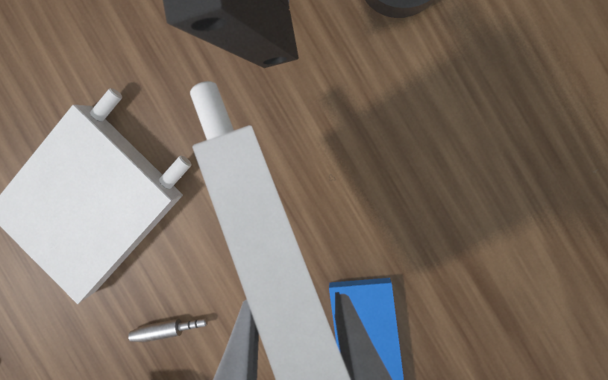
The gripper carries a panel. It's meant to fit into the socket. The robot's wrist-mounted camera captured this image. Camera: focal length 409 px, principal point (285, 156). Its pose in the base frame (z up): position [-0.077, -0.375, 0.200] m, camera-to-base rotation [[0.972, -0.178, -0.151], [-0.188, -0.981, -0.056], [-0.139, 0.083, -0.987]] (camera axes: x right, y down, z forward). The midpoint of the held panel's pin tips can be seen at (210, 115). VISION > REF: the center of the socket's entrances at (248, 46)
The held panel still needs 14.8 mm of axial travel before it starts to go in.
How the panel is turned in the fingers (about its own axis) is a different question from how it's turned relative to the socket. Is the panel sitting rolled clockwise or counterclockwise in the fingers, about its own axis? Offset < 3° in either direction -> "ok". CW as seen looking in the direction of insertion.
clockwise
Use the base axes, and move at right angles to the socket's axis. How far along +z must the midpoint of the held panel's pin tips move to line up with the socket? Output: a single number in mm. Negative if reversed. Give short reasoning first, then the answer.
Move right ≈ 13.7 mm, along [0.97, -0.02, -0.25]
Move farther from the camera ≈ -12.9 mm, along [-0.25, -0.07, -0.96]
z: 13.7 × -0.25 + -12.9 × -0.96 = 9.0 mm
Final answer: 9.0
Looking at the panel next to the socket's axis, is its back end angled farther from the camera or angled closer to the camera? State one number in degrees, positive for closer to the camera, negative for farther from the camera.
11
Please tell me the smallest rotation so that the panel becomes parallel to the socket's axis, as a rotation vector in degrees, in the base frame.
[8, -1, -13]
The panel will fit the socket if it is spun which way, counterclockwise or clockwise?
counterclockwise
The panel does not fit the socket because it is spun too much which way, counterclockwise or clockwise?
clockwise
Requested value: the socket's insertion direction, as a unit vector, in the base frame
[0.00, 1.00, -0.07]
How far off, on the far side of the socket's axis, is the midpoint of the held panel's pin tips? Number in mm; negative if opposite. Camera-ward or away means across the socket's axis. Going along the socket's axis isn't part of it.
12.9
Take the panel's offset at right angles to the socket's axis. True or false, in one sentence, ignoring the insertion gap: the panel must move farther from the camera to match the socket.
False, it must not move farther from the camera.
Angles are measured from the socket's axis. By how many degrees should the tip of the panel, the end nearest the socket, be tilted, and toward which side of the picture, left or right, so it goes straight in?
10° to the right
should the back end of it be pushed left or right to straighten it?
left
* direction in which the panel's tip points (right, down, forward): [-0.37, -0.91, 0.18]
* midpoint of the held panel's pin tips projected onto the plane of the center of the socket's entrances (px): (201, 66)
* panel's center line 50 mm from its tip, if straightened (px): (241, 283)
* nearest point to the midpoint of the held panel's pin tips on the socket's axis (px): (258, 100)
